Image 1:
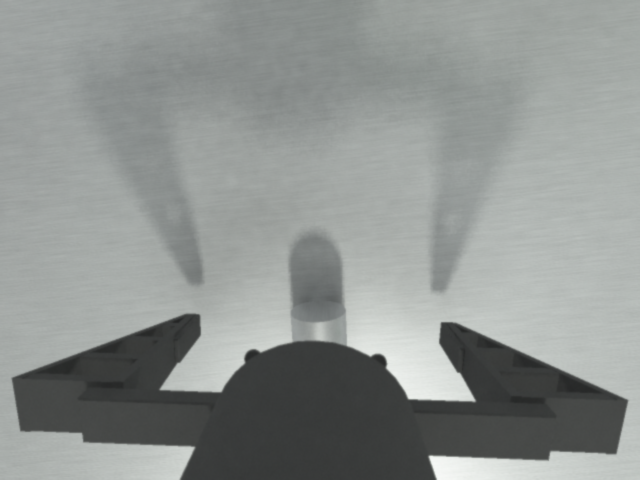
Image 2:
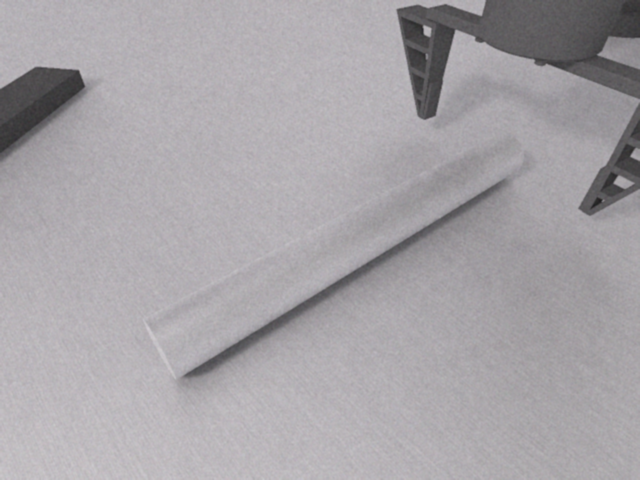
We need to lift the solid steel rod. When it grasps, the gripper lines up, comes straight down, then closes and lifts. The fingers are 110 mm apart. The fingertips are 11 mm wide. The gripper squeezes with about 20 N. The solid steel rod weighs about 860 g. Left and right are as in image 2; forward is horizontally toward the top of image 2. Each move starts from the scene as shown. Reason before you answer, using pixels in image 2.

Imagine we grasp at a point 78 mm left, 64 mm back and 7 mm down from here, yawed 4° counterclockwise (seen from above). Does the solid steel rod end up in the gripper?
Open fingertips: (306, 185) and (464, 309)
Their height above the table: 7 mm
Way in: clear.
The fingers overlap it by 18 mm from their tips.
Width at the pads: 25 mm
Once gripped, the pads press on it head-on.
Weight: about 860 g
Center of mass: (372, 228), 0 mm horizontally from the middle of where it's gripped
The pads can hold that.
Answer: Yes

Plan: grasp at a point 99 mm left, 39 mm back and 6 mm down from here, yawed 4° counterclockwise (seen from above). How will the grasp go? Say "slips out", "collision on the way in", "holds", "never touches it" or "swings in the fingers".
Open fingertips: (272, 158) and (405, 263)
Their height above the table: 8 mm
Way in: clear.
The fingers overlap it by 18 mm from their tips.
Width at the pads: 24 mm
Once gripped, the pads press on it head-on.
Weight: about 860 g
Center of mass: (372, 228), 1 mm horizontally from the middle of where it's gripped
The pads can hold that.
Answer: holds
